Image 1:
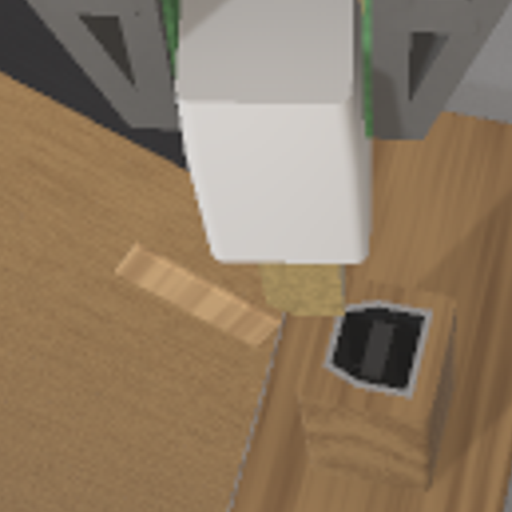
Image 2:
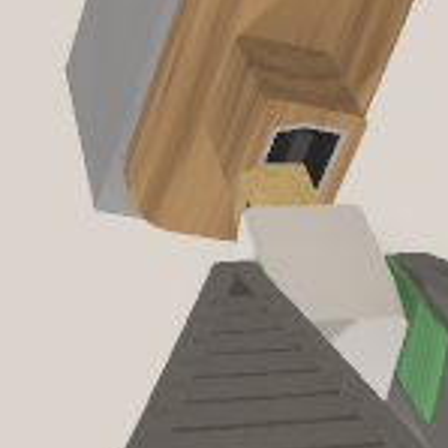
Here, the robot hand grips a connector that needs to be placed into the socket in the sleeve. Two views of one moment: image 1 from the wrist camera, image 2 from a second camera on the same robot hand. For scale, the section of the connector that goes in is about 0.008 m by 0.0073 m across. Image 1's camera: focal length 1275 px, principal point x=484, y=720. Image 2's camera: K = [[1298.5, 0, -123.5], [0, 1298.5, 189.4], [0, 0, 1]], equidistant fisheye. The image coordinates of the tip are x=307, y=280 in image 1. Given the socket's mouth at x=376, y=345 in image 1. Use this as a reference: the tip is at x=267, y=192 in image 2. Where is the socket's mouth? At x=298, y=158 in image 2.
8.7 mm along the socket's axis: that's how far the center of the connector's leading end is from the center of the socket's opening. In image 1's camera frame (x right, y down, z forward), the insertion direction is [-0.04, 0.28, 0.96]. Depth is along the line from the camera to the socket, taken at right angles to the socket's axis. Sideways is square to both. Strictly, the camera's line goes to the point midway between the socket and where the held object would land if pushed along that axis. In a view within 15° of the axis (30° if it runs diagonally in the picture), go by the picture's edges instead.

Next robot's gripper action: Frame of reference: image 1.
Turn the connector 12.2° clockwise, as seen from its rear end. Move the connector 6.0 mm right and 2.1 mm closer to the camera. Then push it straight in.
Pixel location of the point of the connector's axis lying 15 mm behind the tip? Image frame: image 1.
x=289, y=170
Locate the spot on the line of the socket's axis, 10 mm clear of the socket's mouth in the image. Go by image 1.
x=372, y=284
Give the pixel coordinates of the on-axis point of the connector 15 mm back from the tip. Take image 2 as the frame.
x=298, y=274
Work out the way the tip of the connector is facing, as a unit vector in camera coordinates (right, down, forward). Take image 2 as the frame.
[0.02, -0.57, 0.82]
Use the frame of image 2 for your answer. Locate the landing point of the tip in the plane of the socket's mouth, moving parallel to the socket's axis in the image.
x=250, y=150
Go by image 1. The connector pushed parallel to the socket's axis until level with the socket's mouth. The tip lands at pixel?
x=315, y=333
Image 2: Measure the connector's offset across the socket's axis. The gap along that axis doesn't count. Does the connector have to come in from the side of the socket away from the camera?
No
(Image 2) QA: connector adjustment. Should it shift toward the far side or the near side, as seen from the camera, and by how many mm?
Far side, 4.0 mm
